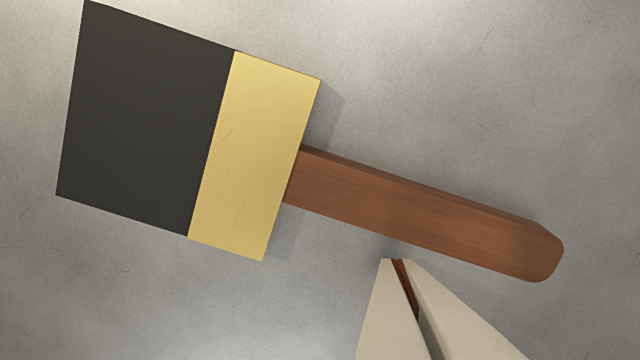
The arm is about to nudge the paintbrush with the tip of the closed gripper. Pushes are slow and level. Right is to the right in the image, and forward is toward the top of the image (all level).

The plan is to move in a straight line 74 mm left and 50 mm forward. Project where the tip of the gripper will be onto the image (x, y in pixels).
[170, 136]

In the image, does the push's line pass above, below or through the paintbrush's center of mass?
Below it

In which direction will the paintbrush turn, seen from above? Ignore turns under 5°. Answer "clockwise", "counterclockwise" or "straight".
clockwise
